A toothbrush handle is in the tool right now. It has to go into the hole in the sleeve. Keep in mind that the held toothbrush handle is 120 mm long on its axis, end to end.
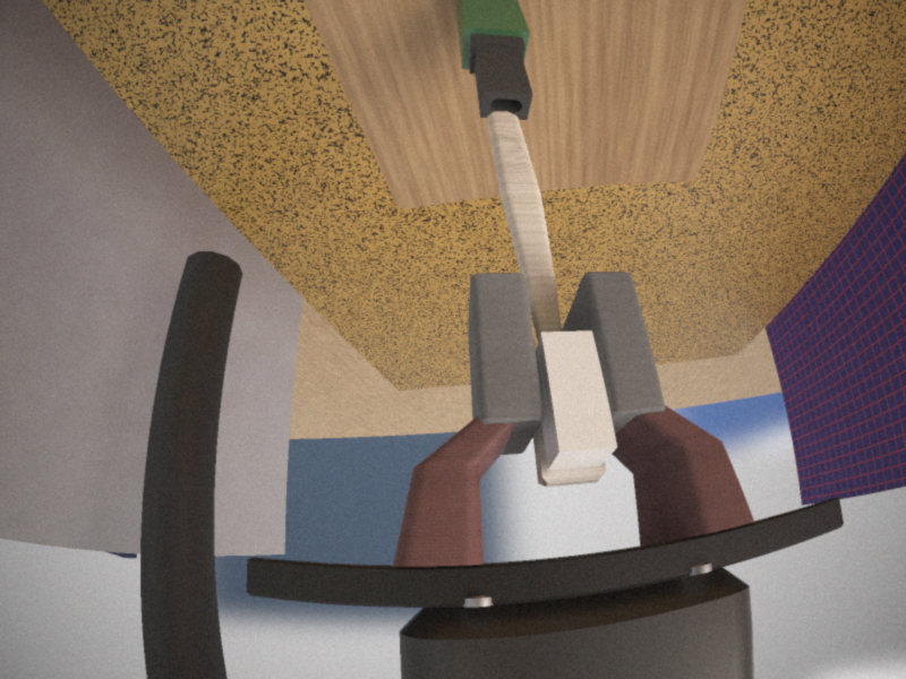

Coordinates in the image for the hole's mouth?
(506, 105)

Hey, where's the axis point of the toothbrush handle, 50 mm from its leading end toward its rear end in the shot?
(522, 204)

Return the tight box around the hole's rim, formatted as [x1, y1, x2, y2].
[490, 98, 522, 112]

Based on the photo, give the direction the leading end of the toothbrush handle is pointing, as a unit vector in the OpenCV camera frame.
[-0.03, -0.83, 0.56]

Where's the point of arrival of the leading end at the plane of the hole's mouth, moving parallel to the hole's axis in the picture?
(496, 86)

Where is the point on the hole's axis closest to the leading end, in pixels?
(511, 134)

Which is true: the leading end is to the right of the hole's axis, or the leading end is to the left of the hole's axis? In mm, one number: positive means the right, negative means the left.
-2.4

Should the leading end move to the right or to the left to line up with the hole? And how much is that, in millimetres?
right, 2.4 mm

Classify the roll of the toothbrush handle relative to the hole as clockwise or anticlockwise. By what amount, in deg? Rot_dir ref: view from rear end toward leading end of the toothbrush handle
anticlockwise, 3°

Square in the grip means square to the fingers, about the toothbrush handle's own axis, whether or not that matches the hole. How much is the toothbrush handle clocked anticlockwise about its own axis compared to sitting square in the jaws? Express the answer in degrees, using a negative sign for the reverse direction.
-1

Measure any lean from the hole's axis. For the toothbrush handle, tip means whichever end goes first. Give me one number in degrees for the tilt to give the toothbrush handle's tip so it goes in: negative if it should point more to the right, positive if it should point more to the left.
-2°

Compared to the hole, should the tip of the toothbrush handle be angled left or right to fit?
Right.

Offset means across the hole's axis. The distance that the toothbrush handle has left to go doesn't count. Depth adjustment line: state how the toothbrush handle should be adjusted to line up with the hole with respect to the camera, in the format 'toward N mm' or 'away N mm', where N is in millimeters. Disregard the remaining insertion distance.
away 9.8 mm

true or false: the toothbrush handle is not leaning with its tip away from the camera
false

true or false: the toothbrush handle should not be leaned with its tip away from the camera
true

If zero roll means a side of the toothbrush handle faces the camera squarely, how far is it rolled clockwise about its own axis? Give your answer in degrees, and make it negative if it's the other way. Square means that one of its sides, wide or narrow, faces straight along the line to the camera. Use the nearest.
+16

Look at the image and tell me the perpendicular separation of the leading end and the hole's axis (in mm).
10.1 mm
